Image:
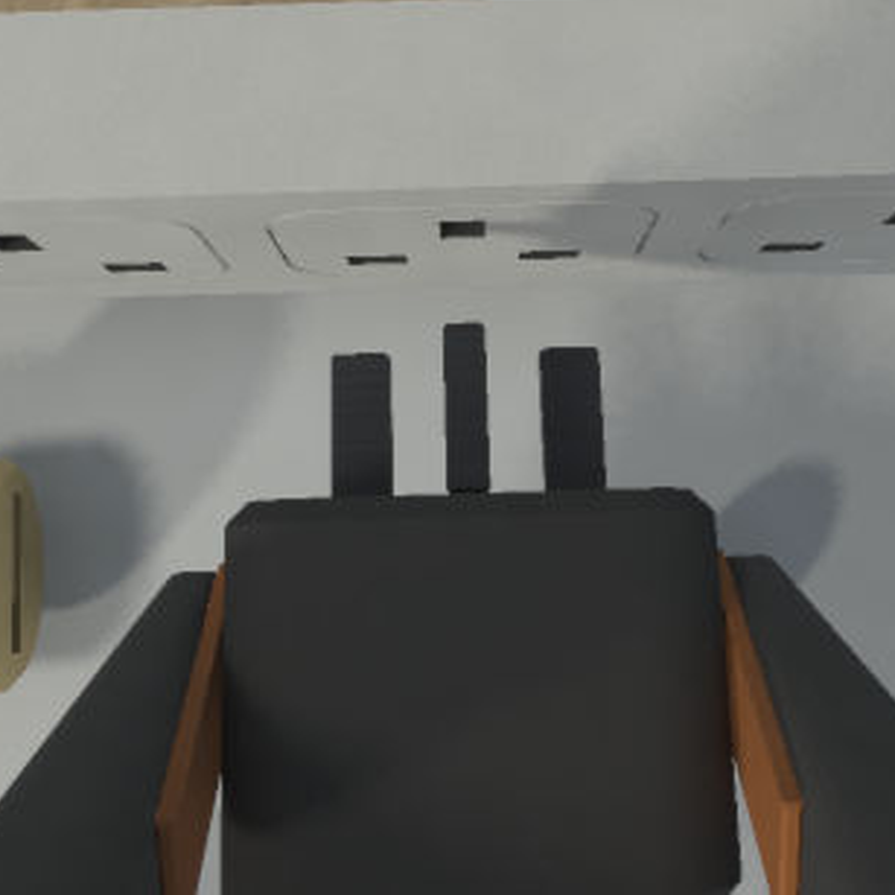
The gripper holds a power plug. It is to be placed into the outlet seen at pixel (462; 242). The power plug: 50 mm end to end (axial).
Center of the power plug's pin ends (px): (464, 339)
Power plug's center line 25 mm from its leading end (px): (472, 600)
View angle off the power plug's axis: 82°
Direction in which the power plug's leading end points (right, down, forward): [-0.03, -0.96, 0.28]
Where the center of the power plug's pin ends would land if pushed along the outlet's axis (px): (459, 184)
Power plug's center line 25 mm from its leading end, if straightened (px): (472, 600)
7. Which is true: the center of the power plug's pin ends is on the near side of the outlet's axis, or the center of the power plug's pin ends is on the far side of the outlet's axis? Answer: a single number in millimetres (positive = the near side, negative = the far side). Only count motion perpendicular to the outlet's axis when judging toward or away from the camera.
30
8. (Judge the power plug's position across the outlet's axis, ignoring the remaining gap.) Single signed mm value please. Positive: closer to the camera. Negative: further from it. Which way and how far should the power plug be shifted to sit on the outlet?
-30
